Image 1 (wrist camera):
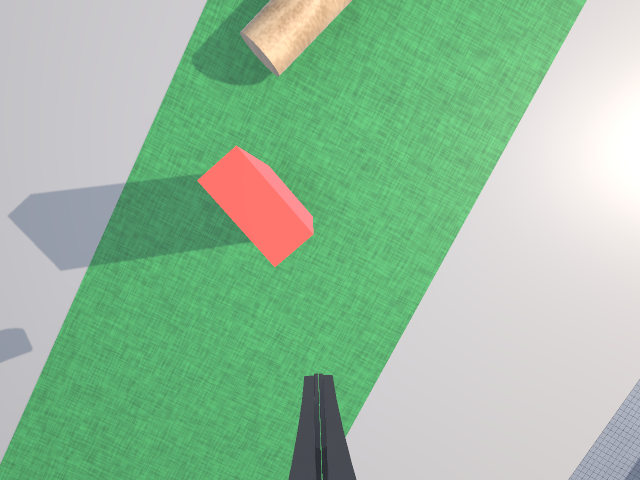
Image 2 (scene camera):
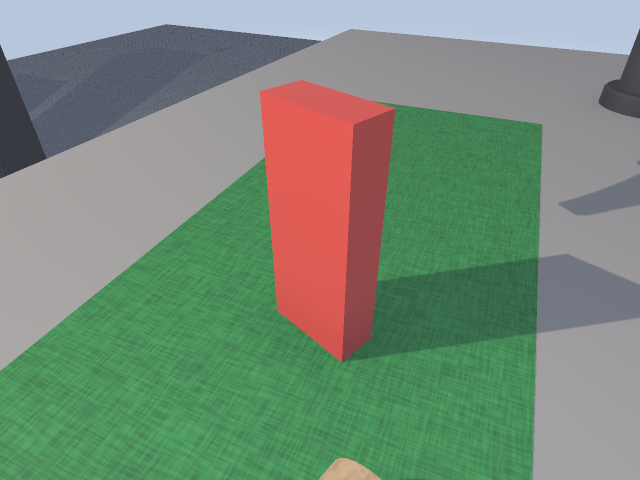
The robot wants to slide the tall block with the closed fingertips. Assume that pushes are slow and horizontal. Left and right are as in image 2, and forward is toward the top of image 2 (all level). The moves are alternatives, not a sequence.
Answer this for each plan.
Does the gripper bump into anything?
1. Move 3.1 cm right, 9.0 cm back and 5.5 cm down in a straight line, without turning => Yes
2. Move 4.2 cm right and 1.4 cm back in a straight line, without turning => No
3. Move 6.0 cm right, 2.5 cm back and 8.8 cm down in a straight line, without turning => No
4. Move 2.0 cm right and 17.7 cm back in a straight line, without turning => No
